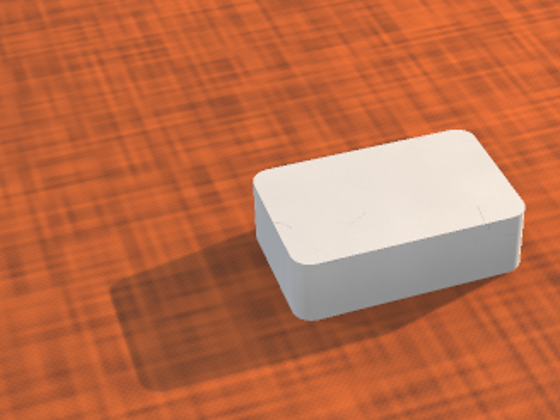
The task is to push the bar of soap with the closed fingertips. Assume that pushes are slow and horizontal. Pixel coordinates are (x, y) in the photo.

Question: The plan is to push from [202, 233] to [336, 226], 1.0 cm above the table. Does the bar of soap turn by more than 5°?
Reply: No
